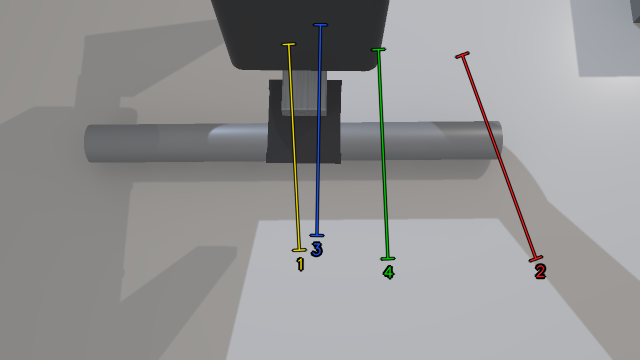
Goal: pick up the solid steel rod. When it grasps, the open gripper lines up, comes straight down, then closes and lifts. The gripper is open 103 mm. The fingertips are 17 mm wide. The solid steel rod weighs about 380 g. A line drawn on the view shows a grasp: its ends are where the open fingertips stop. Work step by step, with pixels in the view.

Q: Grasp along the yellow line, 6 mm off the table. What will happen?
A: Open fingertips: (288, 44) and (299, 250)
Way in: clear.
The fingers overlap it by 12 mm from their tips.
Width at the pads: 18 mm
Once gripped, the pads press on it head-on.
Weight: about 380 g
Center of mass: (293, 141), 0 mm horizontally from the middle of where it's gripped
The pads can hold that.
Answer: It's held firmly, and lifts cleanly.
